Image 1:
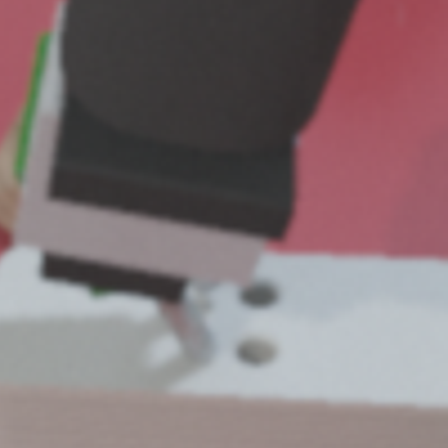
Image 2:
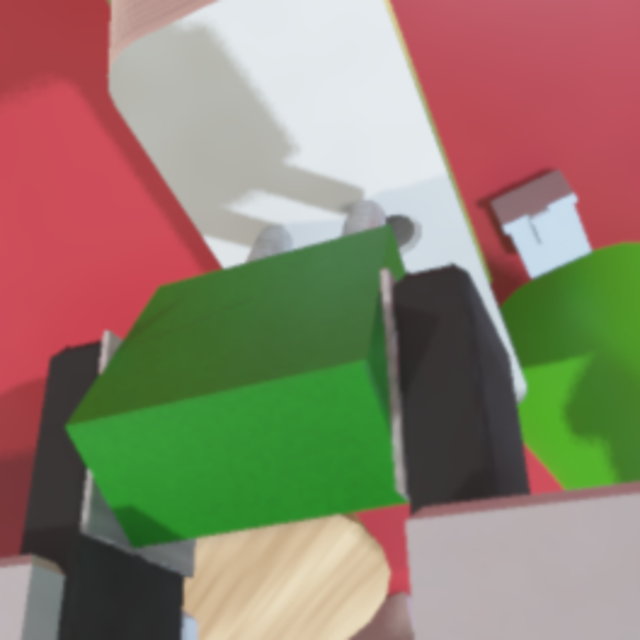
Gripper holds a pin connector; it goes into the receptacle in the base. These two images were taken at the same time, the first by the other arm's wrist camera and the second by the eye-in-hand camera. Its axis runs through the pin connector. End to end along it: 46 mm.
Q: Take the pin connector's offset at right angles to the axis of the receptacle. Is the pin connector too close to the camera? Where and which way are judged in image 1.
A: Yes.
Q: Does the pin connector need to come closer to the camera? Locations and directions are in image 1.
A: No.
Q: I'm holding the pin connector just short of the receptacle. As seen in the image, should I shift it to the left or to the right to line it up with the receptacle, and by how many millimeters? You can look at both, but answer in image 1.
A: To the right, 7 mm
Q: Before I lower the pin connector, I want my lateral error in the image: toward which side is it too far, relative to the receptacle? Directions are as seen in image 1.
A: The left.
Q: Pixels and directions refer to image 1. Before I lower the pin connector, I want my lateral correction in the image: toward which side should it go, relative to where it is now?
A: The right.
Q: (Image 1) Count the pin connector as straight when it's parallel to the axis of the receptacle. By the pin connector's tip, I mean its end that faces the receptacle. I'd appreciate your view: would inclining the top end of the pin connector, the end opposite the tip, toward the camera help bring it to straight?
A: No
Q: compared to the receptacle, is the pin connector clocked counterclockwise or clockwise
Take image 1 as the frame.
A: clockwise
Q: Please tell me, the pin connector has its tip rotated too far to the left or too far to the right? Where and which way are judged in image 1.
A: Too far to the right.
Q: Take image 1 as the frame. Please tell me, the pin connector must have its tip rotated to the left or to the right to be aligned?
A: To the left.
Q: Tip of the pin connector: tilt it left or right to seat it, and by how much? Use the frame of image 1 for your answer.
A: Left by 20.8°
